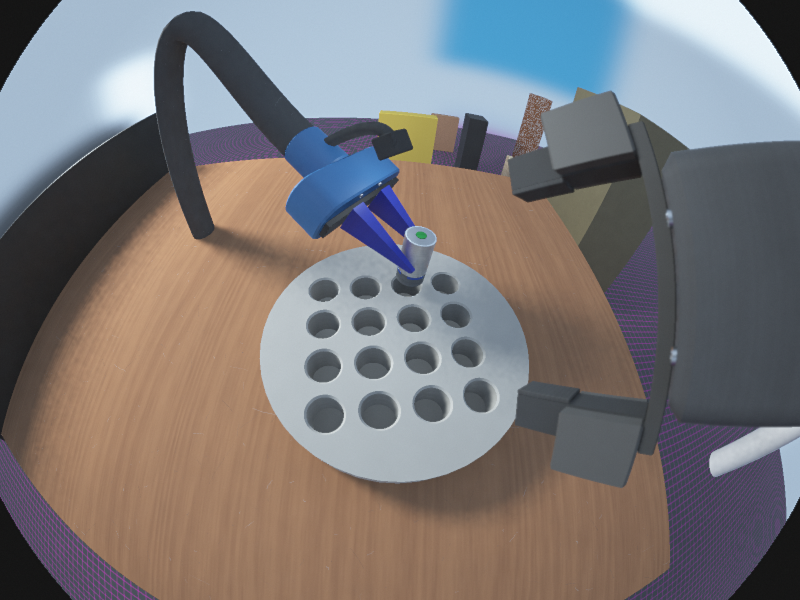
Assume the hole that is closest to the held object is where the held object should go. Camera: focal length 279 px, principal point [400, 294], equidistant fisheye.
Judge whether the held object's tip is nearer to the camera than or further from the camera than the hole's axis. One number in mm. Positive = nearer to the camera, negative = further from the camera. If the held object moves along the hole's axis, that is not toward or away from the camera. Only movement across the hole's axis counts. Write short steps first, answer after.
Tip at [409, 276], hole at [406, 284]
Gap along the axis ≈ 14.3 mm
Pushed straight in, it lands at [408, 284]
Its miss has a component of 0.4 px further from the camera
Scale that way ≈ 0.61 px/mm
Offset = 0.4 / 0.61 = 0.7 mm
Answer: -0.7
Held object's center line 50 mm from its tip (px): [418, 243]
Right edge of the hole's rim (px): [420, 286]
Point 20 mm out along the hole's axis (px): [408, 273]
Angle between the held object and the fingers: 63 degrees
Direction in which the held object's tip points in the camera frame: [-0.16, 0.63, 0.76]
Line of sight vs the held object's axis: 45 degrees
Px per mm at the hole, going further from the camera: 0.6
